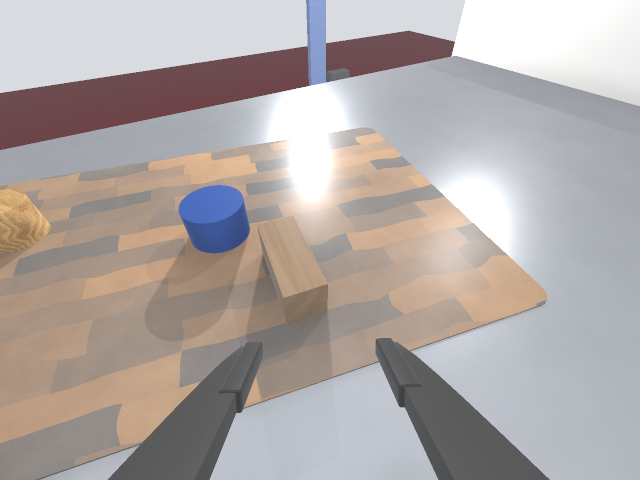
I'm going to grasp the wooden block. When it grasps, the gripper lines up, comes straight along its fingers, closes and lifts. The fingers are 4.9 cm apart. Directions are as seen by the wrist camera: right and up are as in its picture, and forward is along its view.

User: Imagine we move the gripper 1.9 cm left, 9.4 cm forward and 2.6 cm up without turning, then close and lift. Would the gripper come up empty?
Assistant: No

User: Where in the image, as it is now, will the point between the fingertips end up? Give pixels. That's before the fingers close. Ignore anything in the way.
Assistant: [294, 268]

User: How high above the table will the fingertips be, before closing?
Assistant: 2.1 cm

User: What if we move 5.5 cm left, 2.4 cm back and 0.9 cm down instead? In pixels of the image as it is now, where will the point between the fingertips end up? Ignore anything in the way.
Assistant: [166, 396]

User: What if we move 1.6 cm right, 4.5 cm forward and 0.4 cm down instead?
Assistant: [347, 327]

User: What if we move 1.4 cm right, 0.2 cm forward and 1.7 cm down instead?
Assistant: [350, 384]

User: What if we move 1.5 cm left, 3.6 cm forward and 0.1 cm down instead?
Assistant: [292, 327]
